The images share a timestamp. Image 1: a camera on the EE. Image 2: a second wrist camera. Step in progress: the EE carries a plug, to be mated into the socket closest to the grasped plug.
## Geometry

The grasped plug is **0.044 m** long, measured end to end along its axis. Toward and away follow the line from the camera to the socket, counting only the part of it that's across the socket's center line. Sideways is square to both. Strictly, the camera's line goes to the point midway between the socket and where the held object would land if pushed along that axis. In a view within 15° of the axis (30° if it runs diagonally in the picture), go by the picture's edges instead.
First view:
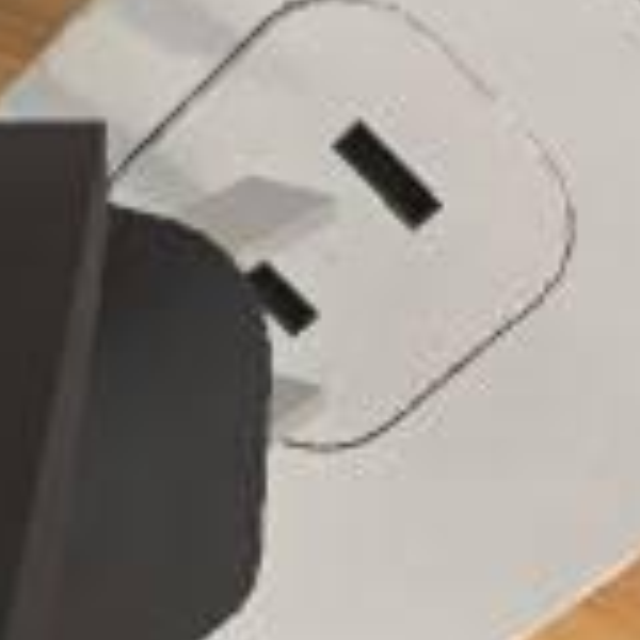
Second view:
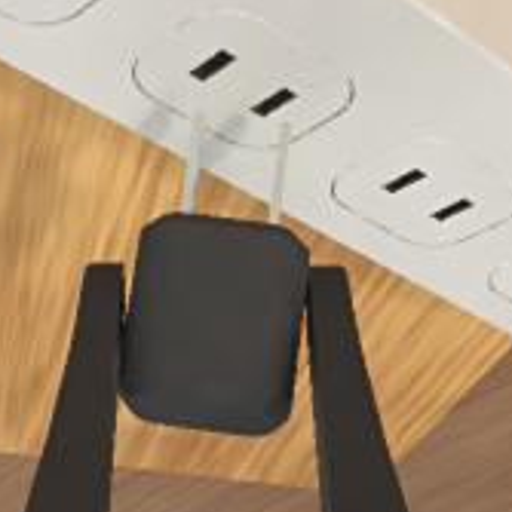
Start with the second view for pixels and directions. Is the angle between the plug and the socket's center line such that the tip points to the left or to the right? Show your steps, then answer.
Tip at [243, 126]
30 mm back along its center line: [215, 317]
If it were straight, that would be at [237, 303]
The difference has a component of 21.4 px to the left
At about 7.23 px/mm, that's 21.4 / 7.23 = 3.0 mm
Its tail end leans asin(3.0 / 30) = 6° that way, so its tip points to the right
=> right
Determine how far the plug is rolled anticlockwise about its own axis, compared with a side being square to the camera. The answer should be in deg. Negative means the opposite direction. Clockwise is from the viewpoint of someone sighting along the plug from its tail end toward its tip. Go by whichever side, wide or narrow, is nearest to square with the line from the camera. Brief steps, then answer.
Across its tip, its midline runs from [195, 120] to [290, 132]
Square to the camera, that would run from [195, 119] to [290, 132]
So it's rolled about 2° anticlockwise
=> +2
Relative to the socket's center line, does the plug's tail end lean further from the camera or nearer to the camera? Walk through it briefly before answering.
Tip at [243, 126]
30 mm back along its center line: [215, 317]
If it were straight, that would be at [237, 303]
The difference has a component of 18.1 px further from the camera
At about 3.43 px/mm, that's 18.1 / 3.43 = 5.3 mm
Its tail end leans asin(5.3 / 30) = 10° that way, so its tip points nearer to the camera
=> further
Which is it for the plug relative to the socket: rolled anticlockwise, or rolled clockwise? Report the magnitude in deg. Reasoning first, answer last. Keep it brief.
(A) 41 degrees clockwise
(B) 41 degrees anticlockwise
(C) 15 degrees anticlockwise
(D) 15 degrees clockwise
Across its tip, its midline runs from [195, 120] to [290, 132]
Matched to the socket, that would run from [207, 107] to [277, 144]
So it's rolled about 41° anticlockwise
=> B
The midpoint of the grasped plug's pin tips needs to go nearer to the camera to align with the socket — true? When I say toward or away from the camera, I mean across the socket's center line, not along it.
no
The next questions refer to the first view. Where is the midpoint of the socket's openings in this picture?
[324, 232]
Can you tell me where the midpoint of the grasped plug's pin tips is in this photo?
[291, 290]
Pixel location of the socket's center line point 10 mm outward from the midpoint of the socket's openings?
[270, 298]
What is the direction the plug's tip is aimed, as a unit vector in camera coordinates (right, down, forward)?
[0.50, -0.22, 0.84]
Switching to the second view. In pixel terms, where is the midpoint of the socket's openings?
[243, 84]
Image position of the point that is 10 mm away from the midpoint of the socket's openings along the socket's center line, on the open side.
[242, 138]
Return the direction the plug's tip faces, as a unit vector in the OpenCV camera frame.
[0.13, -0.93, 0.34]
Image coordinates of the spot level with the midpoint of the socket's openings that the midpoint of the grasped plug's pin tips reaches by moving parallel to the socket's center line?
[244, 81]
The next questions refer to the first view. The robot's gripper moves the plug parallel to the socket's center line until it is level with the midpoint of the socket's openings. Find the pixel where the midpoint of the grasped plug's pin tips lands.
[336, 235]
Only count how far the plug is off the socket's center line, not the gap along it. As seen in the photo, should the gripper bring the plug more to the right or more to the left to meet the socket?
It should bring it more to the left.
